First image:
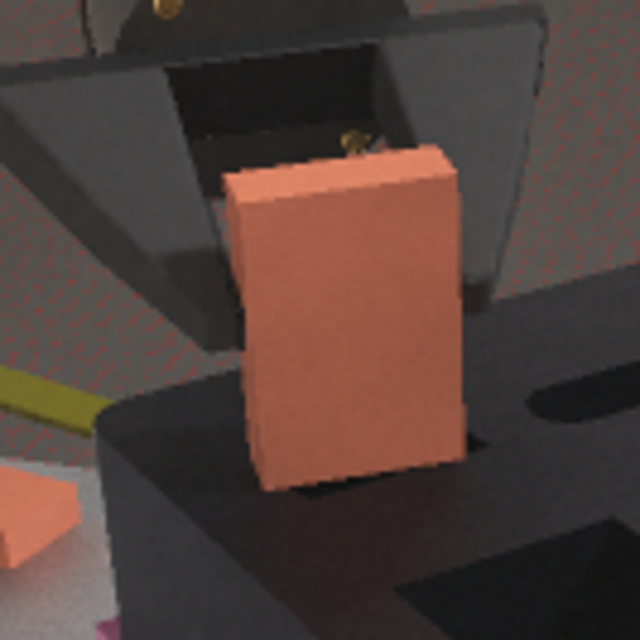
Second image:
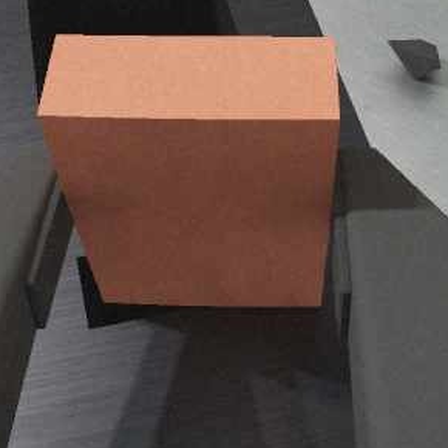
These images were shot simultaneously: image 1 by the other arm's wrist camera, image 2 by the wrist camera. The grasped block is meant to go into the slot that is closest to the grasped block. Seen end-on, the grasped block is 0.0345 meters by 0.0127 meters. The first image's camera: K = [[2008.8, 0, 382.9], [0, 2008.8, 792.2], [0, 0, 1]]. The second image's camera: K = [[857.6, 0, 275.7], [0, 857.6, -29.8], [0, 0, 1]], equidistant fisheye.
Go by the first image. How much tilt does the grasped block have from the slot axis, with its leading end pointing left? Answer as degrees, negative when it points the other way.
0
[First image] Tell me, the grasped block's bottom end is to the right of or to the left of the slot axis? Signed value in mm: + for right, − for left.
-4.2
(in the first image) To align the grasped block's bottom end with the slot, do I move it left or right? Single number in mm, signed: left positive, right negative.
-4.2
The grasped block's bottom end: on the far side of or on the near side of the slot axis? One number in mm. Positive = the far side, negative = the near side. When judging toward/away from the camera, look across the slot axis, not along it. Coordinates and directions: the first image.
-0.6
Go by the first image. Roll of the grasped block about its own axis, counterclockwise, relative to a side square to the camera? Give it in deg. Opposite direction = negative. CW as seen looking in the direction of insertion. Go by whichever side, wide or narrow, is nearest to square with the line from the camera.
12
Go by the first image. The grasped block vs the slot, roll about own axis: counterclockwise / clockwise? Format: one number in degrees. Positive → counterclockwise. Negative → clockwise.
-16
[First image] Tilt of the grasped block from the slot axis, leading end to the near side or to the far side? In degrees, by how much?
far side, 2°
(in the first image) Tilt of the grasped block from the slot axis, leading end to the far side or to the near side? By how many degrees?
far side, 2°
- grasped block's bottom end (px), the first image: [356, 457]
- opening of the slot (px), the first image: [381, 458]
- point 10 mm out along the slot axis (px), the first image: [379, 403]
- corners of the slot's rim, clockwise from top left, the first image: [271, 469], [449, 418], [490, 446], [308, 500]
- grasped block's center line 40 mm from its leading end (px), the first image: [343, 231]
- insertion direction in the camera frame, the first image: [0.04, 0.81, 0.59]
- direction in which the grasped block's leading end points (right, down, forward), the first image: [0.04, 0.79, 0.61]
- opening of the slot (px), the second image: [187, 270]
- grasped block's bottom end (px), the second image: [212, 271]
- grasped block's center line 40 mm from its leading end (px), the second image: [195, 124]
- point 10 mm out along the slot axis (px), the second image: [181, 242]
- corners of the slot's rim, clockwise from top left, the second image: [76, 257], [280, 211], [303, 280], [88, 329]
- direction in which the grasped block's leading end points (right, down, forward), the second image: [0.00, 0.74, 0.68]
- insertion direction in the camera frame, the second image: [0.01, 0.72, 0.70]
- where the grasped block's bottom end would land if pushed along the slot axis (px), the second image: [213, 272]
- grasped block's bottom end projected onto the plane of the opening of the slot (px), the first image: [356, 460]
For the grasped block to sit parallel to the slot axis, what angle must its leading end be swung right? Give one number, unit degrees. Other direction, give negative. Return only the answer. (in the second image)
1
